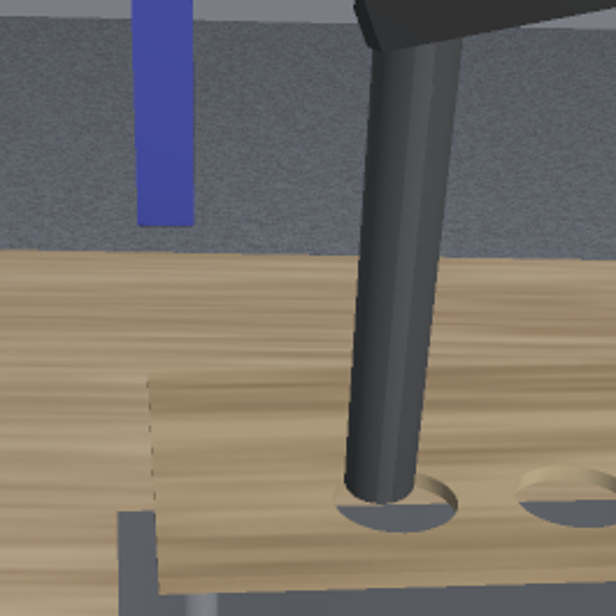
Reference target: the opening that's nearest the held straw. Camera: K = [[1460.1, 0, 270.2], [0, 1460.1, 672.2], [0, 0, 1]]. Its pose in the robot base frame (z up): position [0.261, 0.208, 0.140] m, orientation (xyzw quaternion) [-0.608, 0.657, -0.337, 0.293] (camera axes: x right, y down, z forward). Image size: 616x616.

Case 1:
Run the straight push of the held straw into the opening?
No. Swing the held straw's rear end 8.7 deg away from the camera, pivoting on its leading end. Then push it straight in.
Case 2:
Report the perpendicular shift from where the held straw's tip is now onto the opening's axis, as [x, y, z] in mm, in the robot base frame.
[-2.1, -2.2, 0.0]
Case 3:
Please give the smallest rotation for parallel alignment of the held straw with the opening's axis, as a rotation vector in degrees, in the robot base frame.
[1, 9, 0]
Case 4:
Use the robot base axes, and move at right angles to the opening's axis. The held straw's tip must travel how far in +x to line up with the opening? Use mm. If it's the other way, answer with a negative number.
-2.1
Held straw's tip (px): (379, 481)
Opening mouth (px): (395, 500)
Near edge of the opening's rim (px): (393, 532)
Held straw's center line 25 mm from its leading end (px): (392, 328)
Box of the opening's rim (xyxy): [333, 469, 458, 532]
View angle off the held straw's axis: 52.0 deg
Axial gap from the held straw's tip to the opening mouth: 1.8 mm
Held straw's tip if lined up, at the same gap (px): (396, 488)
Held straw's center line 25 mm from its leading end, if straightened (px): (392, 314)
